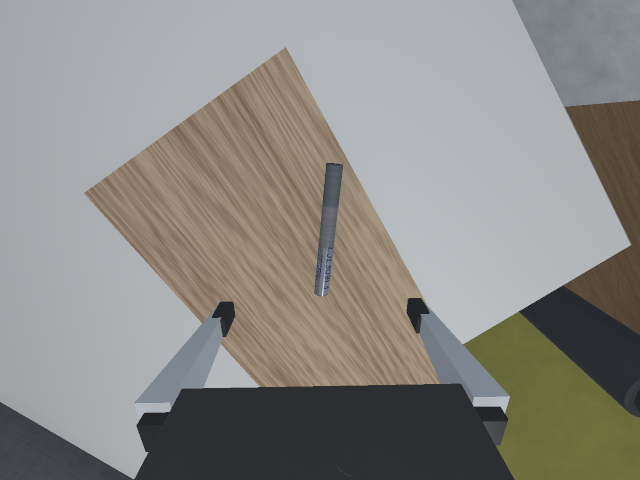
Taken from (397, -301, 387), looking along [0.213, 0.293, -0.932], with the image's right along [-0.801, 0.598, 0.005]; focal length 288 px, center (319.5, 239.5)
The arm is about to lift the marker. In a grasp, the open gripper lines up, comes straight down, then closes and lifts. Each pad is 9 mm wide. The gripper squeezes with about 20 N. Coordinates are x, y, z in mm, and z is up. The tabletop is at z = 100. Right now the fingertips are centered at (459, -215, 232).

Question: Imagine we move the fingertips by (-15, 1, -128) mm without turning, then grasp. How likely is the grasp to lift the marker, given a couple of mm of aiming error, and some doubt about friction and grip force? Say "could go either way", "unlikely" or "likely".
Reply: likely

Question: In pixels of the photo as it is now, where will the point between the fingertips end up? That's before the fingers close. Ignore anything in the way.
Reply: (332, 228)
